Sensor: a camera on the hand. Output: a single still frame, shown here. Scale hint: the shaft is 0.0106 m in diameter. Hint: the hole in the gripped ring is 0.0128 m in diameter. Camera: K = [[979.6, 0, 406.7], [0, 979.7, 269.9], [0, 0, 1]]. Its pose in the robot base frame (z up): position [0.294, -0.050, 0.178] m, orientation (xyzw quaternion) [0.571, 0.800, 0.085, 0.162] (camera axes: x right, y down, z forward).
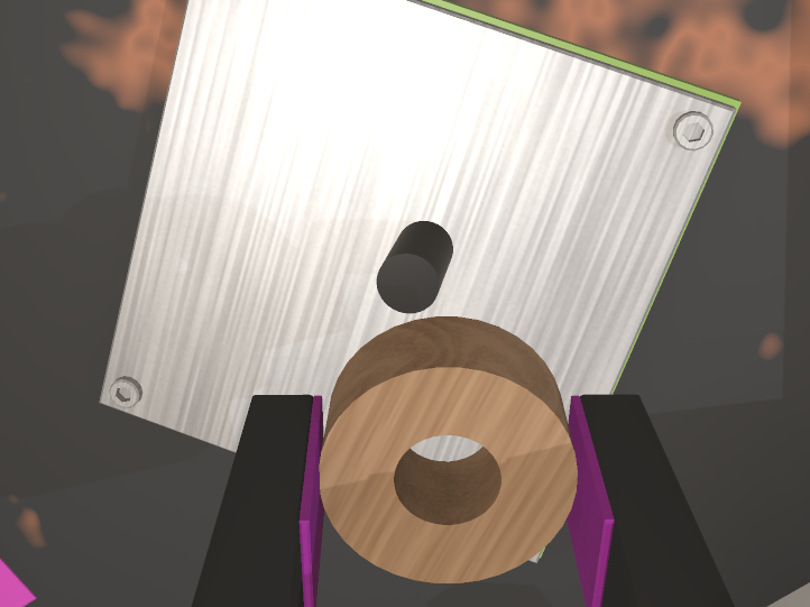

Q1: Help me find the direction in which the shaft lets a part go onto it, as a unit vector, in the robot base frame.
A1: [0.00, 0.00, -1.00]

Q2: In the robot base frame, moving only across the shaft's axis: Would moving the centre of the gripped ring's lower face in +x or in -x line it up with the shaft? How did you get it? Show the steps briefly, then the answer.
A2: Move right ≈ -12.2 mm, along [0.01, 1.00, 0.00]
Move away from the camera ≈ -2.2 mm, along [1.00, -0.01, 0.00]
x: -12.2 × 0.01 + -2.2 × 1.0 = -2.3 mm
=> -x

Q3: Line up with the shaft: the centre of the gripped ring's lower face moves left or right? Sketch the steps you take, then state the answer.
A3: Leading end at x=445, y=420, shaft at x=407, y=283
Gap along the axis ≈ 35.5 mm
Pushed straight on, it lands at x=472, y=320
Its miss has a component of 73.6 px right
Scale that way ≈ 6.04 px/mm
Offset = 73.6 / 6.04 = 12.2 mm
=> Left

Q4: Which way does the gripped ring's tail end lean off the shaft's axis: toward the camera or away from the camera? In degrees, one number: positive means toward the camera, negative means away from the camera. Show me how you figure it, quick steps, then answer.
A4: Leading end at x=445, y=420
10 mm back along its center line: x=447, y=464
If it were straight, that would be at x=435, y=458
The difference has a component of 1.8 px away from the camera
At about 7.13 px/mm, that's 1.8 / 7.13 = 0.3 mm
Its tail end leans asin(0.3 / 10) = 2° that way, so its leading end points toward the camera
=> -2

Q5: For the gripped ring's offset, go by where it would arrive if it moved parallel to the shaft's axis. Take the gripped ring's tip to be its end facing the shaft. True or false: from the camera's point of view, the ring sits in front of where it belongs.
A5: False

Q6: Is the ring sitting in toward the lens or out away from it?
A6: out

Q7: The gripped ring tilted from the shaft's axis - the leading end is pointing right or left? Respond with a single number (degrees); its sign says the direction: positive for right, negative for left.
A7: -9

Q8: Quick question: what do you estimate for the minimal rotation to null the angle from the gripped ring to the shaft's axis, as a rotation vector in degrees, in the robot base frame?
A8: [9, -2, 0]

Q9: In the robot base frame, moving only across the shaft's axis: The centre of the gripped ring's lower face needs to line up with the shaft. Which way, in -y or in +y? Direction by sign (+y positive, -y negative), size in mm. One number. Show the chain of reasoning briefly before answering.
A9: Move right ≈ -12.2 mm, along [0.01, 1.00, 0.00]
Move away from the camera ≈ -2.2 mm, along [1.00, -0.01, 0.00]
y: -12.2 × 1.0 + -2.2 × -0.01 = -12.2 mm
=> -12.2
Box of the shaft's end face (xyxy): [376, 253, 439, 313]
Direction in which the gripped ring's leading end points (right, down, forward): [0.02, -0.39, 0.92]
